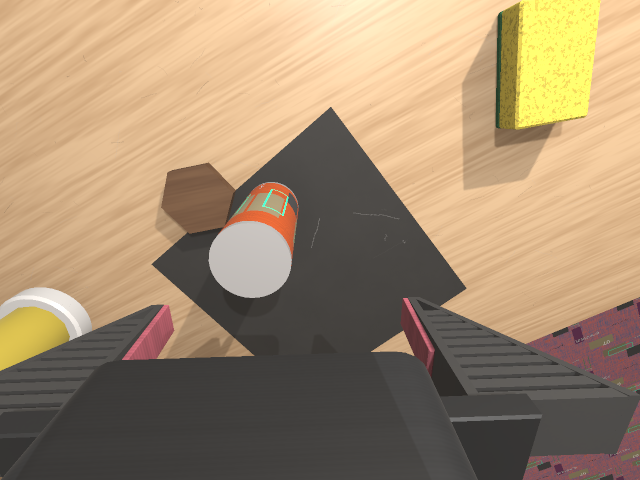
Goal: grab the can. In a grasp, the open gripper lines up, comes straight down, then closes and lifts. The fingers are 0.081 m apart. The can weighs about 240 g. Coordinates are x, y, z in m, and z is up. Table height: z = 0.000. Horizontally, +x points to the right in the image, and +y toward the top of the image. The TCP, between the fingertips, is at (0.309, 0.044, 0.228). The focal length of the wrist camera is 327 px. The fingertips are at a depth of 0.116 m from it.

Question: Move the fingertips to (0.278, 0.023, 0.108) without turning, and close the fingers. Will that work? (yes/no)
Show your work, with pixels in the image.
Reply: Open fingertips: (200, 245) and (313, 242)
Their height above the table: 0.108 m
Way in: clear.
The fingers overlap it by 0.026 m from their tips.
Width at the pads: 0.052 m
Once gripped, the pads press on it head-on.
Weight: about 240 g
Center of mass: (264, 228), 0.003 m horizontally from the middle of where it's gripped
The pads can hold that.
Answer: yes
